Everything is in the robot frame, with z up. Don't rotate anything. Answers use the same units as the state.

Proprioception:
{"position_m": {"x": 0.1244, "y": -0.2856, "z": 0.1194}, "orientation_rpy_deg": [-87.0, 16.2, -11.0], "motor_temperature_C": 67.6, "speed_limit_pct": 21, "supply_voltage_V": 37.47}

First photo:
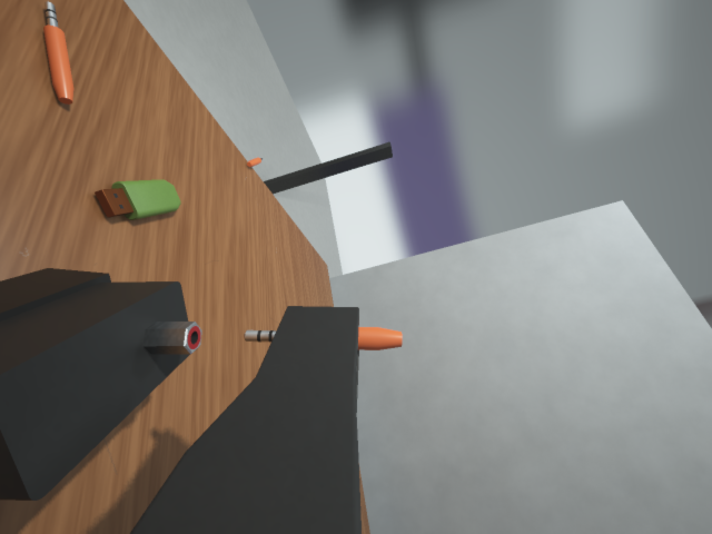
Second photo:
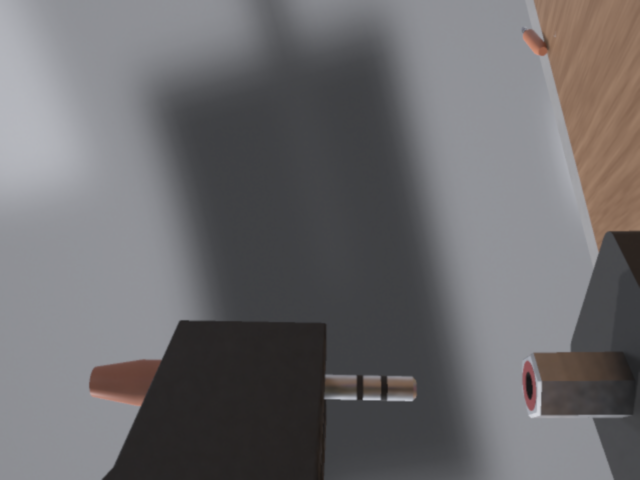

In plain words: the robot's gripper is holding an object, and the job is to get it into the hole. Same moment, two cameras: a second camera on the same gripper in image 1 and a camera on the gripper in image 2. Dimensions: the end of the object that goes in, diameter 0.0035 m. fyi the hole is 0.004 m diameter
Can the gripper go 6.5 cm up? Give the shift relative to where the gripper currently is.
{"x": 0.0000, "y": 0.0000, "z": 0.0650}
